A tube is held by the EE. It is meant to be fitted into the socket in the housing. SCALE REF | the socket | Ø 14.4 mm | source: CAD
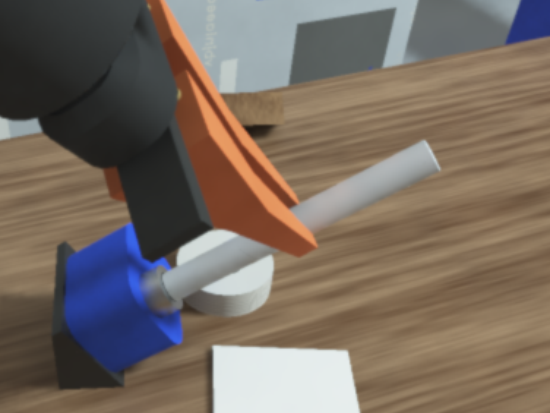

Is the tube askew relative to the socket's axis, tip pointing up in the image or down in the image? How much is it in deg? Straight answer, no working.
0°

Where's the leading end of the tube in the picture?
(170, 287)

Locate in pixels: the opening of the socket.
(169, 286)

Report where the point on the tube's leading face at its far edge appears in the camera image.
(175, 284)

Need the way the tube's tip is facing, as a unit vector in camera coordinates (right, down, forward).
[-0.83, 0.43, 0.35]

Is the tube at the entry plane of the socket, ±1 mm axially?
yes

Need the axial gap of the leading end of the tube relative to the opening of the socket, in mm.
0 mm

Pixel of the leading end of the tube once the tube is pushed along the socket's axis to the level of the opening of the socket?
(170, 287)

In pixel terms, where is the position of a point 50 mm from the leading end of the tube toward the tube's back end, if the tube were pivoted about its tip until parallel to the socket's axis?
(270, 237)
